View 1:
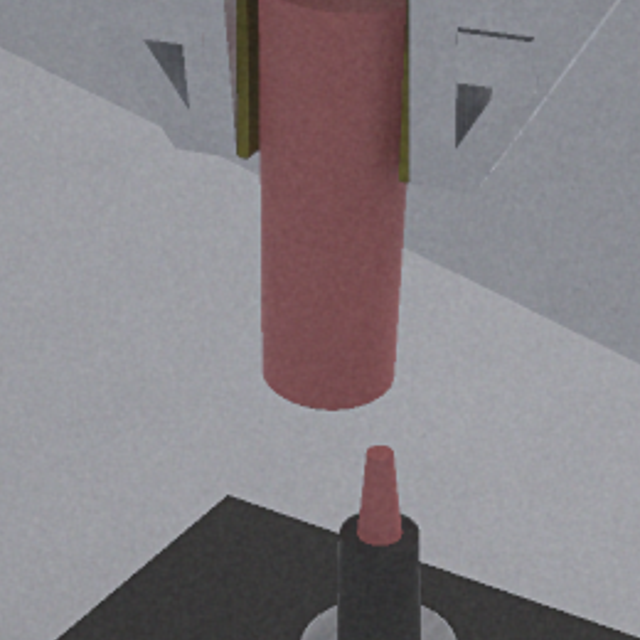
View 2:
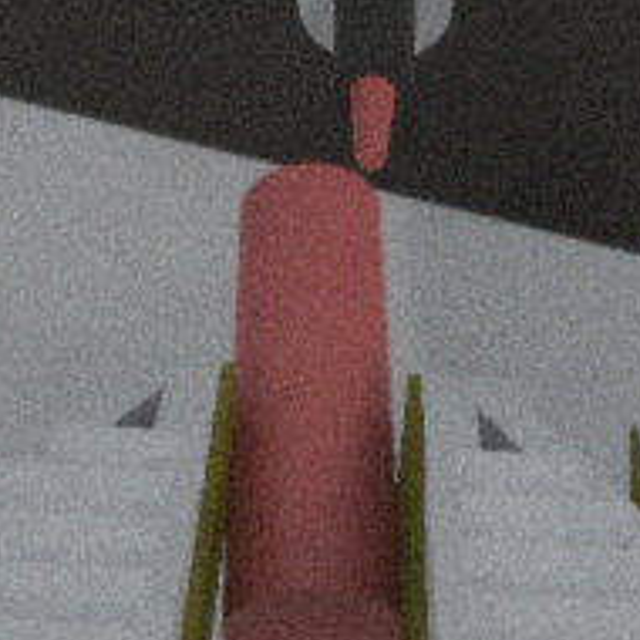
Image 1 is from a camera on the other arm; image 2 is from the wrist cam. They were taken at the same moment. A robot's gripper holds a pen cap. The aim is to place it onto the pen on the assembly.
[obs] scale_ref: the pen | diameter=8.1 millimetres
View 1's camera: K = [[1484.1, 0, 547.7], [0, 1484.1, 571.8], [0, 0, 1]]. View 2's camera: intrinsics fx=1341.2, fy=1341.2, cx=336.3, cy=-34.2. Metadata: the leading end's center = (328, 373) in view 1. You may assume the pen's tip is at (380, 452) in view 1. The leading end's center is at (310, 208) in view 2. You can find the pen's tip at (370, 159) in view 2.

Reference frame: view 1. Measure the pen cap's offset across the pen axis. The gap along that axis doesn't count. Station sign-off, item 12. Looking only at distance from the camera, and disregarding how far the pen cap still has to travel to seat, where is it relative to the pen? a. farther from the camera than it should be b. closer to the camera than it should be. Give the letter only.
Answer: a
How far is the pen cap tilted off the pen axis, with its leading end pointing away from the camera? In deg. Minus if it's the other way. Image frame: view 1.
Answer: 5.3
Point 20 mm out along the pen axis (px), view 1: (381, 239)
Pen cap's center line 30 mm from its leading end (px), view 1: (338, 28)
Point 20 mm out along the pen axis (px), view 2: (365, 350)
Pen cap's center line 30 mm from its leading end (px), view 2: (312, 578)
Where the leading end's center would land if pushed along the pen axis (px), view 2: (315, 150)
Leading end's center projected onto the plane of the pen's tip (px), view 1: (329, 440)
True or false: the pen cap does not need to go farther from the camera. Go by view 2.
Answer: False
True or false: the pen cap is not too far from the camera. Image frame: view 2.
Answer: True
